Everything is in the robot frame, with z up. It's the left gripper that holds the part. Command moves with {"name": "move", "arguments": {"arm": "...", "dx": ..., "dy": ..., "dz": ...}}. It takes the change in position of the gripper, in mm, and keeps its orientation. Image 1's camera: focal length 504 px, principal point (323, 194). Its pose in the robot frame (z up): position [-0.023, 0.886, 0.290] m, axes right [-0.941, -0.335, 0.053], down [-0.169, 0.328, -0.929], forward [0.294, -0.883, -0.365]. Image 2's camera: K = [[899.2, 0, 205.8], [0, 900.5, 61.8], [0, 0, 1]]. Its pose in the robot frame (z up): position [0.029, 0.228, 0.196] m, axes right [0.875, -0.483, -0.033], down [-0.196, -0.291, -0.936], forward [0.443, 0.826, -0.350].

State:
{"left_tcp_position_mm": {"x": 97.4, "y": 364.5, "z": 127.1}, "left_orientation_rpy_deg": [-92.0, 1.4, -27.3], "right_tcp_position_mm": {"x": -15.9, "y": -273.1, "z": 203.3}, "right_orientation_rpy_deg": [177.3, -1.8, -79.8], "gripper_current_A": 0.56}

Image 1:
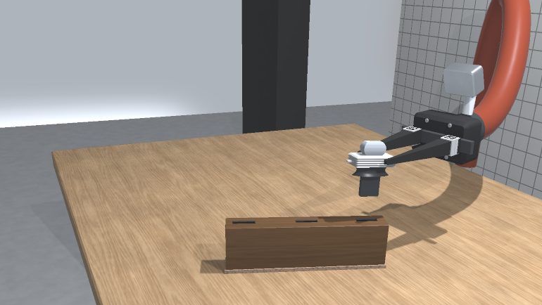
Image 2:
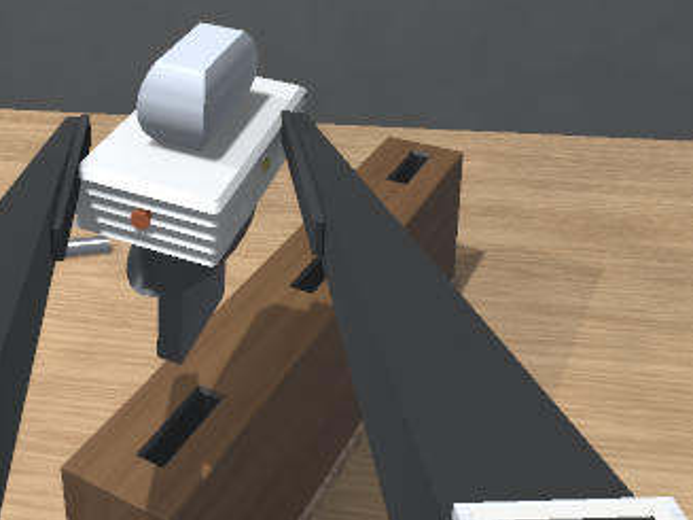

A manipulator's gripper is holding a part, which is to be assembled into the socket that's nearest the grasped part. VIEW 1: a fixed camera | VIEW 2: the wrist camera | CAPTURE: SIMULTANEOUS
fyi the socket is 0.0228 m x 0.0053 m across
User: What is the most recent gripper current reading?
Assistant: 0.56 A

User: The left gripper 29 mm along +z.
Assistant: {"name": "move", "arguments": {"arm": "left", "dx": 0.0, "dy": 0.0, "dz": 29.0}}
